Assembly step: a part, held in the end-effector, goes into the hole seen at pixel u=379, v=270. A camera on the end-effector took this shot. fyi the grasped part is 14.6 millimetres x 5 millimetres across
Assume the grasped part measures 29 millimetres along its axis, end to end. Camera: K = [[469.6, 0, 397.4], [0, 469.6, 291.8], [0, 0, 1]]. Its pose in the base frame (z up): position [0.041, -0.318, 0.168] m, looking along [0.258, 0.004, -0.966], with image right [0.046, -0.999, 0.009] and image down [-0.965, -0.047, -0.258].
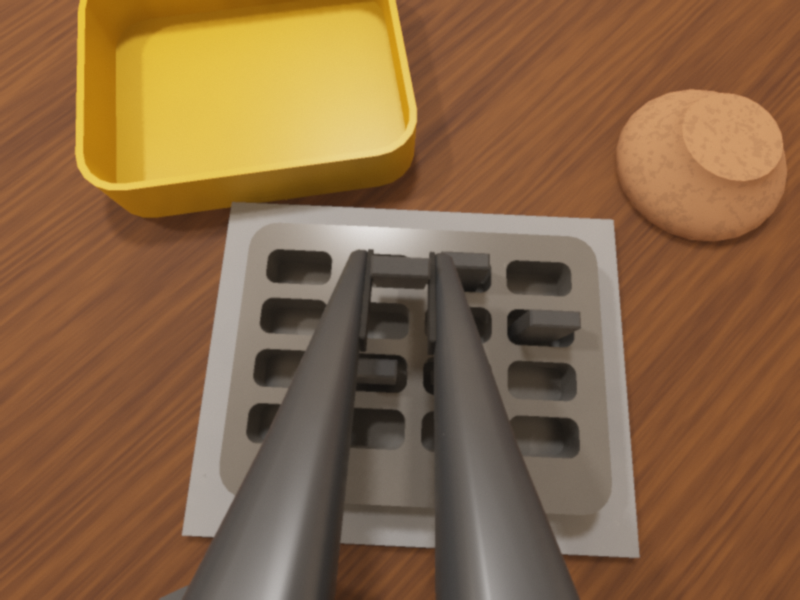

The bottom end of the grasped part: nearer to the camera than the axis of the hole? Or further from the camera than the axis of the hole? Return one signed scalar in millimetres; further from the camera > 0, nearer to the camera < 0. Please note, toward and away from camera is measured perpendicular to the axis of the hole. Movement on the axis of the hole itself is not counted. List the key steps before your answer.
Leading end at [400, 280], hole at [379, 270]
Gap along the axis ≈ 8.8 mm
Pushed straight in, it lands at [400, 288]
Its miss has a component of 18.2 px nearer to the camera
Scale that way ≈ 2.96 px/mm
Offset = 18.2 / 2.96 = 6.1 mm
So: -6.1

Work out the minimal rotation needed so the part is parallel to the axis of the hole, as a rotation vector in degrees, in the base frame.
[0, 10, 0]

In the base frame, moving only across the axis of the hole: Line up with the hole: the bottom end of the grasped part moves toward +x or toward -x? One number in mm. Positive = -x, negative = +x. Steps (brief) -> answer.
Move to the right ≈ -6.7 mm, along [0.08, -1.00, 0.00]
Move further from the camera ≈ 6.2 mm, along [1.00, 0.08, 0.00]
x: -6.7 × 0.08 + 6.2 × 1.0 = 5.7 mm
So: -5.7

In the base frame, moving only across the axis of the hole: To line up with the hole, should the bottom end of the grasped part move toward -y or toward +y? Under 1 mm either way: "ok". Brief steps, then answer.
Move to the right ≈ -6.7 mm, along [0.08, -1.00, 0.00]
Move further from the camera ≈ 6.2 mm, along [1.00, 0.08, 0.00]
y: -6.7 × -1.0 + 6.2 × 0.08 = 7.2 mm
So: +y

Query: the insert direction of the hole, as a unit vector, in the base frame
[0.00, 0.00, -1.00]

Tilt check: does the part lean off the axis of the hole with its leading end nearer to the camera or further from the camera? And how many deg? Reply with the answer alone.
10° further

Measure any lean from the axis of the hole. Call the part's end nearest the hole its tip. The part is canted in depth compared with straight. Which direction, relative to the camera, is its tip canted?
Away from the camera

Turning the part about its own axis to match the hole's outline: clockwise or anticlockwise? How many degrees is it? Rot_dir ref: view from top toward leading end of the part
0°

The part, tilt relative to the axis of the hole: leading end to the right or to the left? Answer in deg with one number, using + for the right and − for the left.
1

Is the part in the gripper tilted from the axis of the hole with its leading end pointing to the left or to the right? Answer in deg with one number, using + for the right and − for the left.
1

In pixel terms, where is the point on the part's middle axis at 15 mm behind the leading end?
[400, 274]

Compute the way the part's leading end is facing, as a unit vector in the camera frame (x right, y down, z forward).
[0.00, 0.09, 1.00]

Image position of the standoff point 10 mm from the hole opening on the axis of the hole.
[378, 260]

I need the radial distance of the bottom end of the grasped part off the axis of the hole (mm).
9.1
